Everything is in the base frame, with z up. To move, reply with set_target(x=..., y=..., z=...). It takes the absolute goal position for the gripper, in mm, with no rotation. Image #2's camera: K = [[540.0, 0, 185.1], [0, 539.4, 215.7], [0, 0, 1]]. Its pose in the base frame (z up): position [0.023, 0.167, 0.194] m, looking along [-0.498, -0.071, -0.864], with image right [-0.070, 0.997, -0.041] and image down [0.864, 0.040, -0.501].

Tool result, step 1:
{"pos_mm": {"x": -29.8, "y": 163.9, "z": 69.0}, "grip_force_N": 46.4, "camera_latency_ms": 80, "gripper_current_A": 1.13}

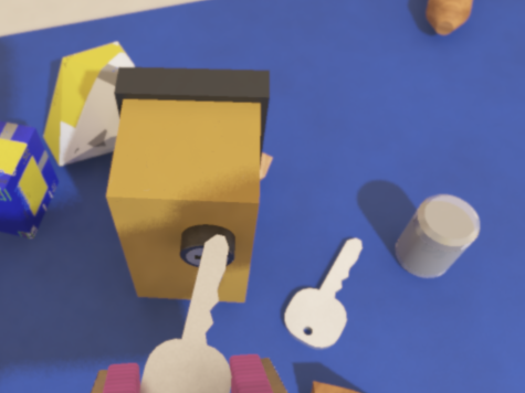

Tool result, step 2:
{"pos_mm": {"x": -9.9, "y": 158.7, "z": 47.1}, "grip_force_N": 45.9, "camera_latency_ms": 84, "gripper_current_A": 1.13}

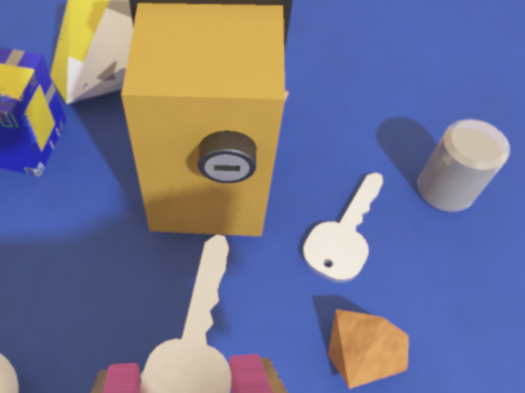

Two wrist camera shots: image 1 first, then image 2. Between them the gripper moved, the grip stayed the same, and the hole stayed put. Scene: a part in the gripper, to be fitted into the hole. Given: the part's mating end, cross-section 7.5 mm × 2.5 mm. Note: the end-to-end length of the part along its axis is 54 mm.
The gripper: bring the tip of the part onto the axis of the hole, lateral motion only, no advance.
set_target(x=-9.9, y=159.6, z=49.5)

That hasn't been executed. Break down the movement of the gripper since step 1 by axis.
{"x": 19.9, "y": -5.2, "z": -21.9}
